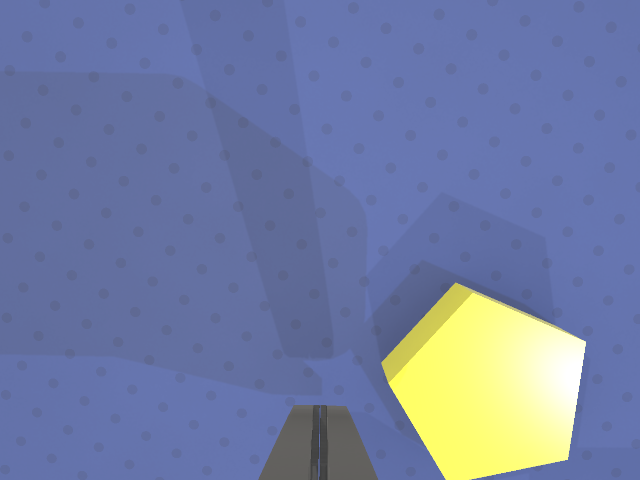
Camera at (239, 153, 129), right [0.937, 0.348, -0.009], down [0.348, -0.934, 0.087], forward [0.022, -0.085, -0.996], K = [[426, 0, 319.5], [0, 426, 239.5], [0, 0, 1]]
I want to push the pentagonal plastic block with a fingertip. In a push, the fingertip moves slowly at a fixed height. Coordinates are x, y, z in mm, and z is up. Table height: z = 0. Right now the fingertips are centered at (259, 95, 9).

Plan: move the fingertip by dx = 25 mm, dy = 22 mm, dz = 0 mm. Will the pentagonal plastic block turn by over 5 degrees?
Yes.

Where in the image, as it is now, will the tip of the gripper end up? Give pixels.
(427, 373)

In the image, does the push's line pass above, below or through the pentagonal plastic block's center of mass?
Above it
